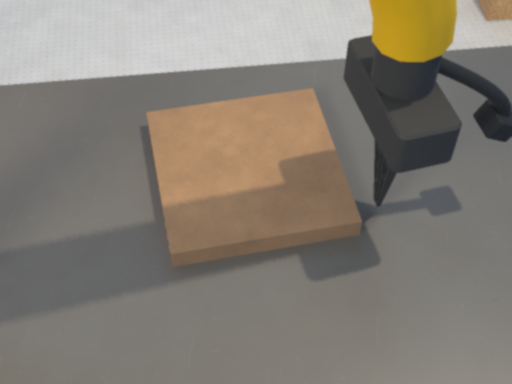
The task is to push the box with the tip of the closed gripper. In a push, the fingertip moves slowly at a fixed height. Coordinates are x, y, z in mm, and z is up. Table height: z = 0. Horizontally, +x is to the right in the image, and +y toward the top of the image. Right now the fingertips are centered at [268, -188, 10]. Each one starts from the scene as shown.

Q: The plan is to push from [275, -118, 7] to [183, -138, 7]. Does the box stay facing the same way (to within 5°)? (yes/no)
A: yes

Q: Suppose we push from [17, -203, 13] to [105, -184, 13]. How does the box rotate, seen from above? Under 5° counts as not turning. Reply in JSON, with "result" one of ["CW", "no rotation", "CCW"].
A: {"result": "CCW"}

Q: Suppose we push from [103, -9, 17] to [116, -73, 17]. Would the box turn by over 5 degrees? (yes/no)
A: no

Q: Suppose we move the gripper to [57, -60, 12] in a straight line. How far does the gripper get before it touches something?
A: About 33 mm

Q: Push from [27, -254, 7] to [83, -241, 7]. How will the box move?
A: It slides, and turns counterclockwise by about 10° (seen from above).
